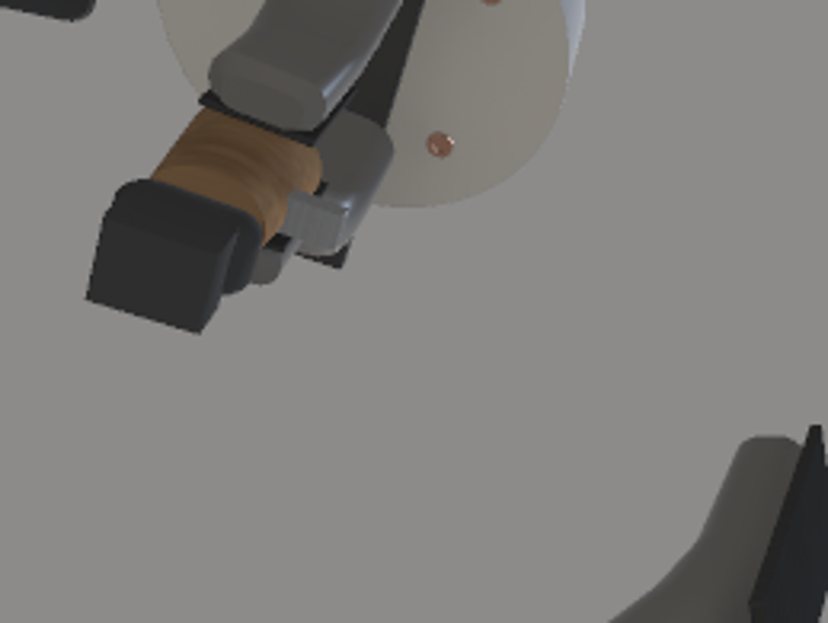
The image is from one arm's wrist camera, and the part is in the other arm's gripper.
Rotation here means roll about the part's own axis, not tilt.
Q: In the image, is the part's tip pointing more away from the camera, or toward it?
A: Toward
